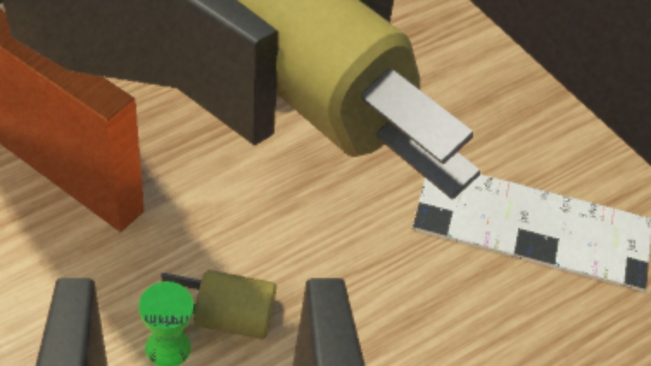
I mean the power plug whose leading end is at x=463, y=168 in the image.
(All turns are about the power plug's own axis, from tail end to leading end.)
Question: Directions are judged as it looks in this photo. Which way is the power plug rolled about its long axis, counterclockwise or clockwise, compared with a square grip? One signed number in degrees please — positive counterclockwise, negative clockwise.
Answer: 25
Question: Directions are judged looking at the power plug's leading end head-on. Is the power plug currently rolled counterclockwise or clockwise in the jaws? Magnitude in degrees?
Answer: Counterclockwise, 25°
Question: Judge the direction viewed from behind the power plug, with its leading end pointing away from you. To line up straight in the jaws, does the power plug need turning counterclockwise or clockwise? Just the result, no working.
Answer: Counterclockwise
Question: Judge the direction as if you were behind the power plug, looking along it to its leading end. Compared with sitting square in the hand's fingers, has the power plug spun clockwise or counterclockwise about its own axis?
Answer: Clockwise
